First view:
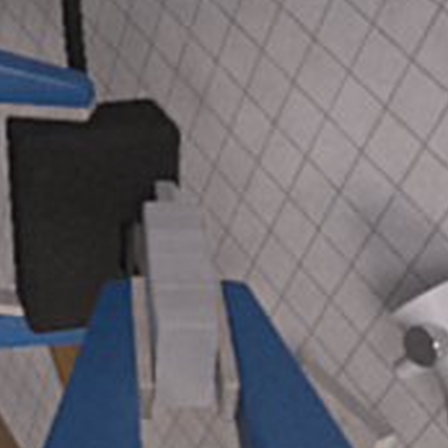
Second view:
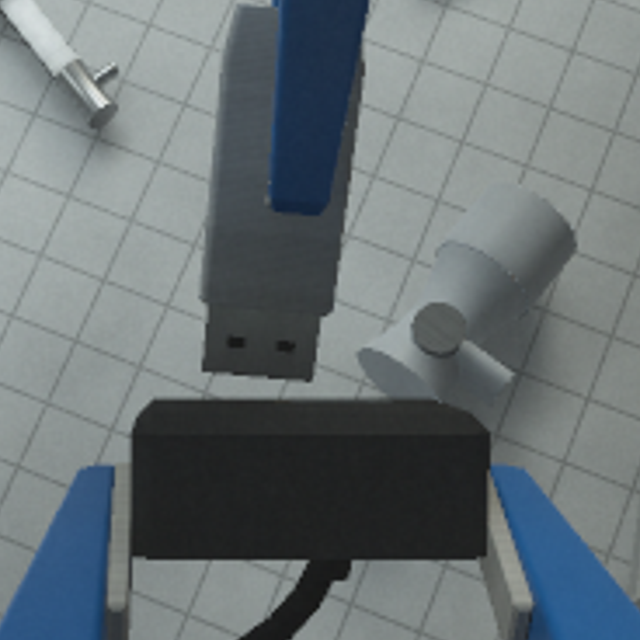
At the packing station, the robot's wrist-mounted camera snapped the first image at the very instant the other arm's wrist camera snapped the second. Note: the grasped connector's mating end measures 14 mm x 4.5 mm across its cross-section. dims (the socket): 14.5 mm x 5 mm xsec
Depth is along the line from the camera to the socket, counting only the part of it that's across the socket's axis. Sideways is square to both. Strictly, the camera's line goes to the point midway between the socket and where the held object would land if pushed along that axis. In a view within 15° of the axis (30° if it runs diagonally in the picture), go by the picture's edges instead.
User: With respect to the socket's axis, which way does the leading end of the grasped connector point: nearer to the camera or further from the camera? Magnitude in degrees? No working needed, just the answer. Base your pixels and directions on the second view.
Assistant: 13° further
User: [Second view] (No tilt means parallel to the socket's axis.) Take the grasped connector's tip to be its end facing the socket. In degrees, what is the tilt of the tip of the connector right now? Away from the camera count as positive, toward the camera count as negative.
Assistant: +13°
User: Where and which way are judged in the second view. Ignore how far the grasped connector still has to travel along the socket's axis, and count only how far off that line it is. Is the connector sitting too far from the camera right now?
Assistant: Yes
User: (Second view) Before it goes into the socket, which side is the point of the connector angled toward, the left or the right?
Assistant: It's angled toward the left.
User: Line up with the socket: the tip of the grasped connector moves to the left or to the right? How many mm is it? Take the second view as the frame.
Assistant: 9.4 mm right
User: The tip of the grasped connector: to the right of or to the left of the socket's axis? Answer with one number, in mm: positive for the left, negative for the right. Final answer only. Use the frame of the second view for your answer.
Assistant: 9.4
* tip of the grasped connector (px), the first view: [166, 215]
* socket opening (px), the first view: [132, 255]
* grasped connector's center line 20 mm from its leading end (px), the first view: [174, 277]
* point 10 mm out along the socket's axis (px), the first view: [147, 281]
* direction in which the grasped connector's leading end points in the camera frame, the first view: [0.01, -0.58, 0.81]
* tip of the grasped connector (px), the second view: [256, 372]
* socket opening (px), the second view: [332, 401]
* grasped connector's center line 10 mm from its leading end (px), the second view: [265, 295]
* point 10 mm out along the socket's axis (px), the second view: [333, 319]
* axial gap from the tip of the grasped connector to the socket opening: 3.3 mm
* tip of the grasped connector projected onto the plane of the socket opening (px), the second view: [256, 399]
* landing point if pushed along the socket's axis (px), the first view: [161, 207]
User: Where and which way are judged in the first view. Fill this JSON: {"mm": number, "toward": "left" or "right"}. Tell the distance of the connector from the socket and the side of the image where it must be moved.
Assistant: {"mm": 9.1, "toward": "left"}
